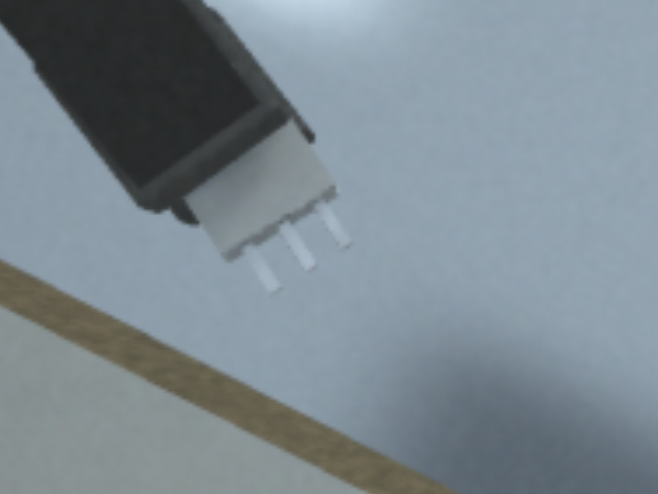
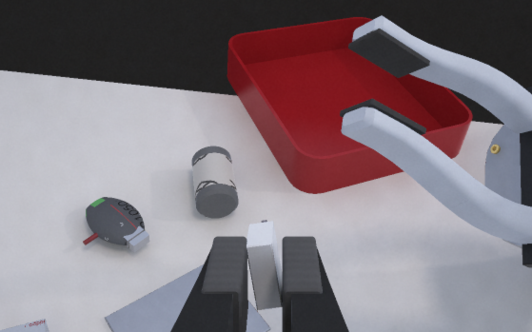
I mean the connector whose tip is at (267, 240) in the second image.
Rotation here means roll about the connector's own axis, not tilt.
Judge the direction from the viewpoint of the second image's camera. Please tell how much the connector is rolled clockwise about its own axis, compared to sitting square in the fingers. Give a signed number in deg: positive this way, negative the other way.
-9
